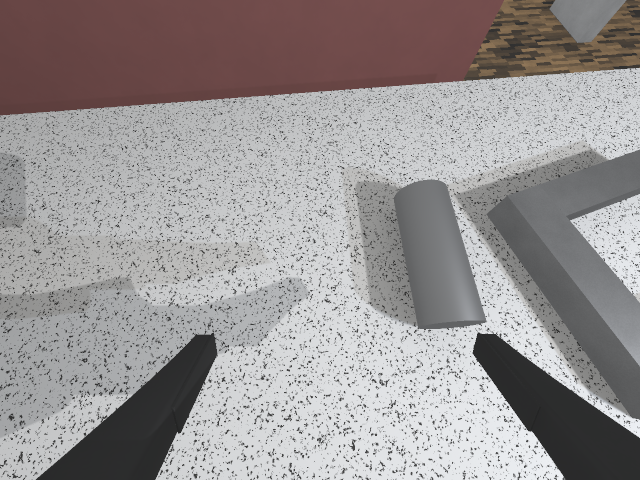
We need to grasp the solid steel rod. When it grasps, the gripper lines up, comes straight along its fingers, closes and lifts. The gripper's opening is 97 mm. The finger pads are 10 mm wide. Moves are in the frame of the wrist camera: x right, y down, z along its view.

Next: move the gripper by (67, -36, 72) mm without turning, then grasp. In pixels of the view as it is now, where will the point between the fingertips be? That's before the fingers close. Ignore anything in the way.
(439, 244)

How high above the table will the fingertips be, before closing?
22 mm

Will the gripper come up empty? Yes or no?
No
